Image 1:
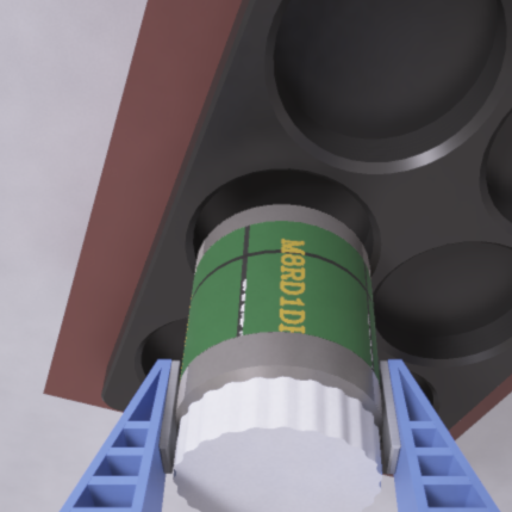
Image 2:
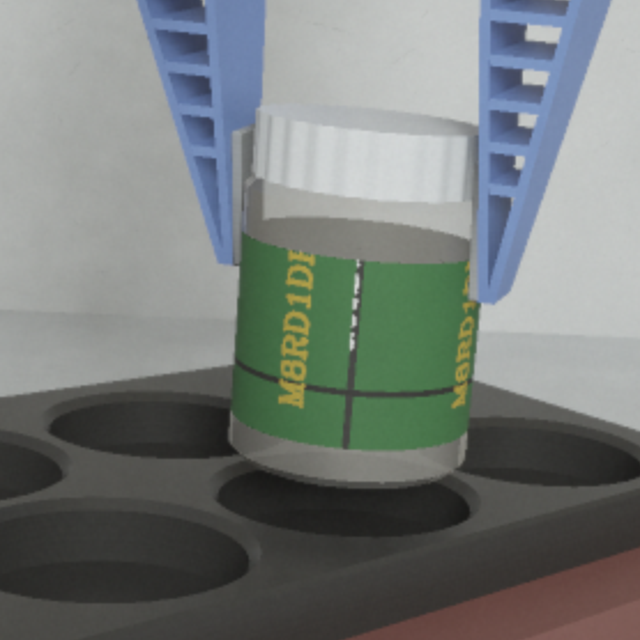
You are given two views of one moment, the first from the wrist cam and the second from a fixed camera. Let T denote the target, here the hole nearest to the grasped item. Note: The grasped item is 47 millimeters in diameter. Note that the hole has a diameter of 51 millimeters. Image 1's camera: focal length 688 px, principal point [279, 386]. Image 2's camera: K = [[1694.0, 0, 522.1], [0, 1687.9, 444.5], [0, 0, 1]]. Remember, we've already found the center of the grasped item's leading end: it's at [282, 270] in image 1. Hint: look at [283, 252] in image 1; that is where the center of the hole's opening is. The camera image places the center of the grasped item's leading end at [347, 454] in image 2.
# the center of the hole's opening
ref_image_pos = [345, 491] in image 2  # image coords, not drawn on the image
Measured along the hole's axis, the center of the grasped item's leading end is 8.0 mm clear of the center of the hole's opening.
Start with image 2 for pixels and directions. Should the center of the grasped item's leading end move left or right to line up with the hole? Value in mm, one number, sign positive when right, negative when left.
0

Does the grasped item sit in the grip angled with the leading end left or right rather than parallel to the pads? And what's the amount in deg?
1° left

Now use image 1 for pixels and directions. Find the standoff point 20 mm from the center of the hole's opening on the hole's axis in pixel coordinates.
[282, 303]

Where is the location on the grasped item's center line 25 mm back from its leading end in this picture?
[281, 338]

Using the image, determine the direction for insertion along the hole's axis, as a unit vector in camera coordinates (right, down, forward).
[0.01, -0.79, 0.61]

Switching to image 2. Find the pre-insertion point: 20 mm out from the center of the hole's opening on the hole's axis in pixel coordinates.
[352, 396]

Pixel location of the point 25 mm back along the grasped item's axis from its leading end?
[357, 333]

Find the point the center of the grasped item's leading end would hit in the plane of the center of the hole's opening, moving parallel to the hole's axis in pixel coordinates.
[344, 492]

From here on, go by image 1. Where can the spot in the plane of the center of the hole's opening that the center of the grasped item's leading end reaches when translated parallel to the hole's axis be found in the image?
[283, 250]

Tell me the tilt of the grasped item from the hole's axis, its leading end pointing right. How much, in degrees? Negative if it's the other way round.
1

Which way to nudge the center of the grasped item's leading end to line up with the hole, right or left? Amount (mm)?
0 mm
